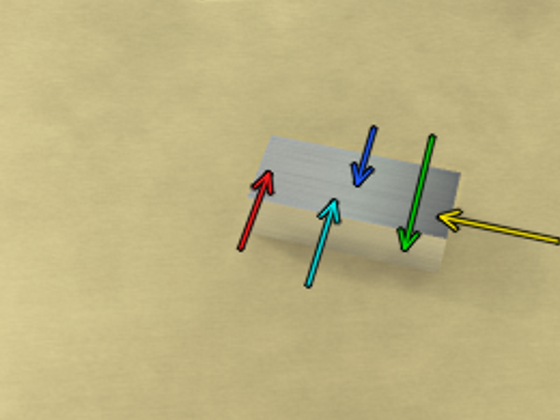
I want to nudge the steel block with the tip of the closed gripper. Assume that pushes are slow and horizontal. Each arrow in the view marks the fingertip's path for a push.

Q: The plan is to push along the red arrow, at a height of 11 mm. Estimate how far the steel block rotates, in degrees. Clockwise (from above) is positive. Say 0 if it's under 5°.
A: 33
